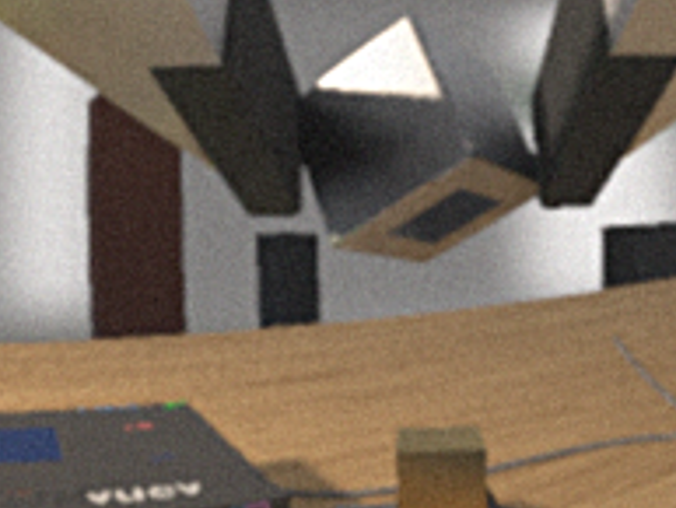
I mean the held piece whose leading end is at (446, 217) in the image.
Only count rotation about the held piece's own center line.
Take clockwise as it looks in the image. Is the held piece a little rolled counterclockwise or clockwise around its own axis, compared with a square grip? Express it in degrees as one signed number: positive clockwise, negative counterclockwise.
-34
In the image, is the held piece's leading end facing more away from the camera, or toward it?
toward
